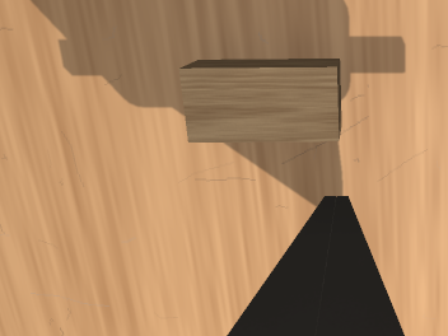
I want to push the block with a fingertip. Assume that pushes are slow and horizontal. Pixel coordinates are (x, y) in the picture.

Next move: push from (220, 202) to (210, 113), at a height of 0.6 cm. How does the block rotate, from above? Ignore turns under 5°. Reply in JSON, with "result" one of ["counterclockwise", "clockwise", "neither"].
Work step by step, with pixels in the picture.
In the picture, it goes mostly up.
The center of mass is at (266, 99).
The push's line passes left of the center of mass.
Pushing up, left of the center of mass, turns it clockwise.
Answer: {"result": "clockwise"}
